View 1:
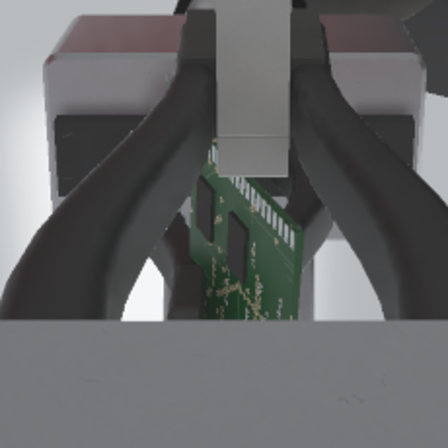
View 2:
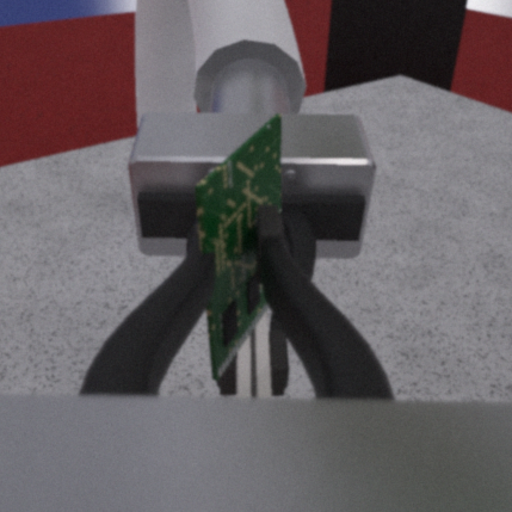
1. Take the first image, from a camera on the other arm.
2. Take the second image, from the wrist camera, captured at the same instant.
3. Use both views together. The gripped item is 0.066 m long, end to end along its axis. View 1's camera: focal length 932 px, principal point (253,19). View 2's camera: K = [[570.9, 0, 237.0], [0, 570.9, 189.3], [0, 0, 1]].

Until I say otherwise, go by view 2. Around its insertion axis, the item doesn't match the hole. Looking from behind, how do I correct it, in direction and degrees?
Counter-clockwise by 29°
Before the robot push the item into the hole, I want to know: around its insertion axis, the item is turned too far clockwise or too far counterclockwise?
Too far clockwise
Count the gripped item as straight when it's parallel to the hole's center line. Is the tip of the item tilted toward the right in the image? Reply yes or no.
yes
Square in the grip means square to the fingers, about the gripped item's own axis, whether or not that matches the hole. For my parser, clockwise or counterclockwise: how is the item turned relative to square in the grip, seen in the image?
clockwise
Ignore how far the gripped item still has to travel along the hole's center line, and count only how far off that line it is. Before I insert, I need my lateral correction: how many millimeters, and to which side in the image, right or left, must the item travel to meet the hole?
1.7 mm, right
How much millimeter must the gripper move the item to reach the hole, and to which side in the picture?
1.7 mm to the right
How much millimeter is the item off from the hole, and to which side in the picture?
1.7 mm to the left
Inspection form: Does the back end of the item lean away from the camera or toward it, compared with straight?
The back end leans 4° toward the camera.
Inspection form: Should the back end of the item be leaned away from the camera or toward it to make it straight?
The back end should be leaned 4° away from the camera.
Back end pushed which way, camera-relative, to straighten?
Away from the camera.
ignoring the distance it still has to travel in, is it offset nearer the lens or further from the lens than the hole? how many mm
nearer the lens, 3.8 mm
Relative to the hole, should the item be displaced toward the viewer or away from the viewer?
Away from the viewer
